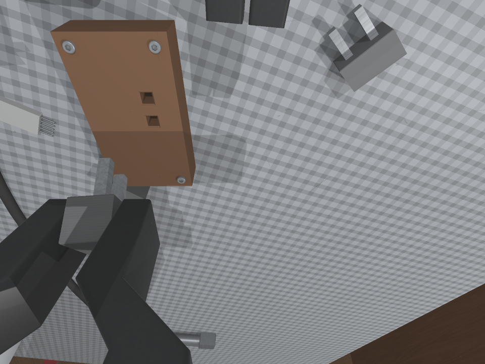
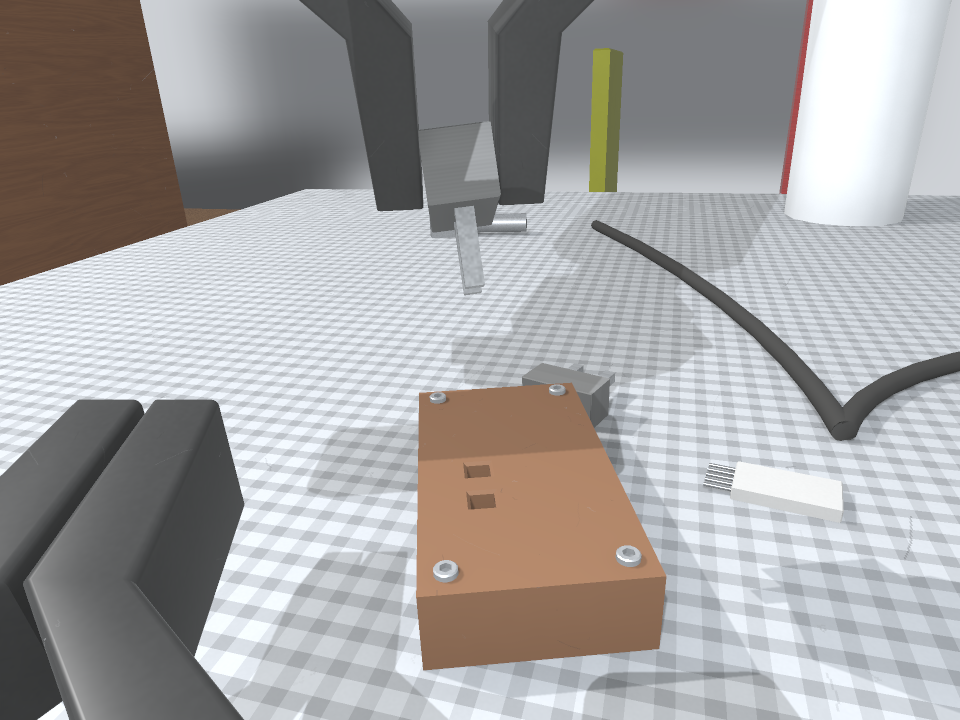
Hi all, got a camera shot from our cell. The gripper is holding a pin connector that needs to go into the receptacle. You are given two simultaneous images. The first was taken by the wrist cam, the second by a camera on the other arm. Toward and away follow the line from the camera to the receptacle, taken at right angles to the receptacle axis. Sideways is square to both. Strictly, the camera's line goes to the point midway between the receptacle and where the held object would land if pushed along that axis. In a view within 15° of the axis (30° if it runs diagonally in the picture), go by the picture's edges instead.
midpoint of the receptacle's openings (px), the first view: (149, 110)
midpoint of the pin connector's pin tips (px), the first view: (114, 169)
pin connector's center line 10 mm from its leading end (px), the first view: (110, 196)
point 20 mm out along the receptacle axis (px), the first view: (137, 133)
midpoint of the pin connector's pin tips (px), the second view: (473, 290)
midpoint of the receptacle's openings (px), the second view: (480, 483)
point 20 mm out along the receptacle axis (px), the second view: (477, 405)
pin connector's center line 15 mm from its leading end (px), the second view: (463, 214)
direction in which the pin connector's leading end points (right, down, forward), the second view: [0.14, 0.99, 0.01]
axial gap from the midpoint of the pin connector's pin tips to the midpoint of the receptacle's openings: 46.8 mm
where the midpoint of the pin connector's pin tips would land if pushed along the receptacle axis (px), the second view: (481, 491)
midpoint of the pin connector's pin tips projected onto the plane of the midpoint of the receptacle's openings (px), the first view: (147, 104)
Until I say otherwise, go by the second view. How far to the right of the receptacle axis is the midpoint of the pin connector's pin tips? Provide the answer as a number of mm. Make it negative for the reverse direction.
0.2
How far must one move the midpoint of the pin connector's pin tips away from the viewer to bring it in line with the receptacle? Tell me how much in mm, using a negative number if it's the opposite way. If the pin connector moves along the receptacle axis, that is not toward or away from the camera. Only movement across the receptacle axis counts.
3.2
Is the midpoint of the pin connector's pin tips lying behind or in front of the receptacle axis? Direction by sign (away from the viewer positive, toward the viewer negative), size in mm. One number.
-3.2
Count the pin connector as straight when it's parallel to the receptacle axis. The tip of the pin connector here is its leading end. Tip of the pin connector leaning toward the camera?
Yes
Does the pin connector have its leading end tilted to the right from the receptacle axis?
yes
